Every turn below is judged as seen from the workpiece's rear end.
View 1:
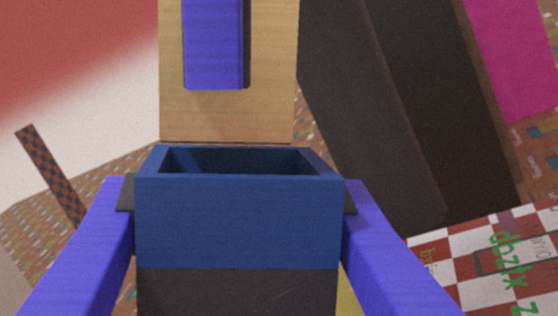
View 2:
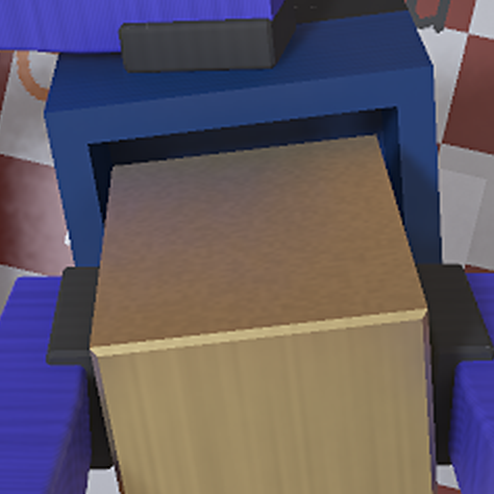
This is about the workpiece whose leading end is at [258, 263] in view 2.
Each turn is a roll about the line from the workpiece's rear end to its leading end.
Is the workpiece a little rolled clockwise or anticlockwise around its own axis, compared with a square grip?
Anticlockwise
